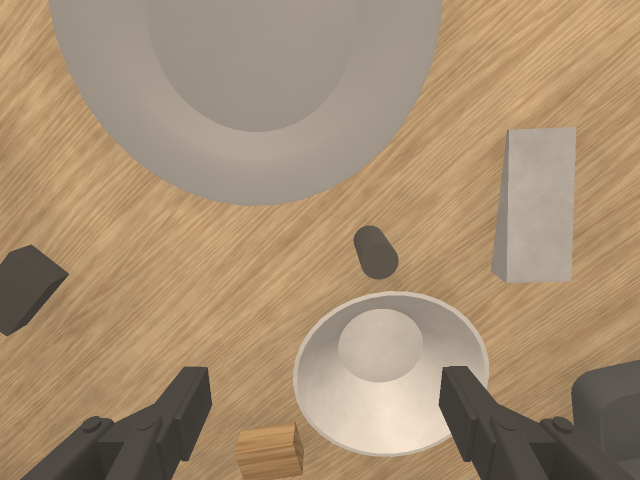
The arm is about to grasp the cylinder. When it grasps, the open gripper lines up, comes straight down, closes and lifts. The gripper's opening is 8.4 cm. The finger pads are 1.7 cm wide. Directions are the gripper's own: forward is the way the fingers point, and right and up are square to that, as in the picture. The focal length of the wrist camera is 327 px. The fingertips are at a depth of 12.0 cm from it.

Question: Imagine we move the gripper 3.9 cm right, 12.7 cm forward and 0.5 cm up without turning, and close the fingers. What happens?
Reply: It's held firmly, and lifts cleanly.
